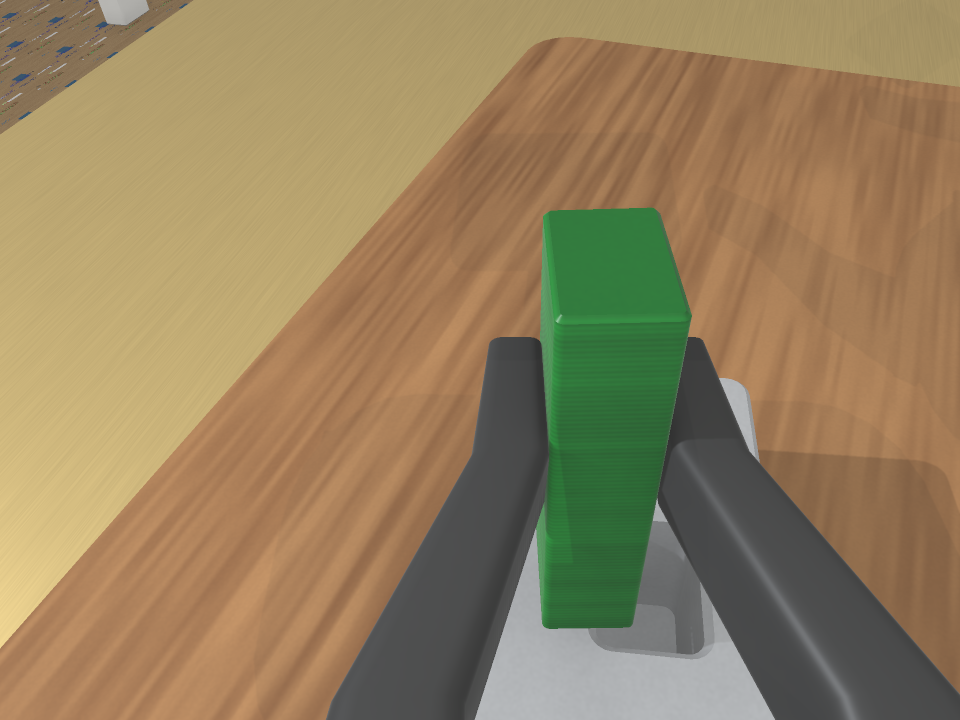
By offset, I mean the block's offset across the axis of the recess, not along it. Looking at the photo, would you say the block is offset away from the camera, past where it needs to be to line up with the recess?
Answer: No

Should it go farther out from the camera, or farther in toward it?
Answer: Farther out from the camera, 4 mm.

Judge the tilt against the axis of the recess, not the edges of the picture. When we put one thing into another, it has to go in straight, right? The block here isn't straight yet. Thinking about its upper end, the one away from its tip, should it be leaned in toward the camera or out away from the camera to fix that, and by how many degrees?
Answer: In toward the camera, 3 degrees.

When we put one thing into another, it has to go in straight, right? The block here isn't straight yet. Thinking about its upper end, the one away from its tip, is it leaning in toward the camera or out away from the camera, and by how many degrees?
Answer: Out away from the camera, 3 degrees.

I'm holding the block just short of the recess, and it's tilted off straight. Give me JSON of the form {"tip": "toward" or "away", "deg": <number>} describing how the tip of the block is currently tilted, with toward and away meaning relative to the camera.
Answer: {"tip": "toward", "deg": 3}

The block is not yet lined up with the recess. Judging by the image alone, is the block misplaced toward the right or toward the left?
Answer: Toward the left

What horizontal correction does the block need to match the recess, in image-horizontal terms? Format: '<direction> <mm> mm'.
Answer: right 10 mm

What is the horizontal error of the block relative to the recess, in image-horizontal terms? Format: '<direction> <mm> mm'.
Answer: left 10 mm

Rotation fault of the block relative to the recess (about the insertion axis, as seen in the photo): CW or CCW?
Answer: CCW
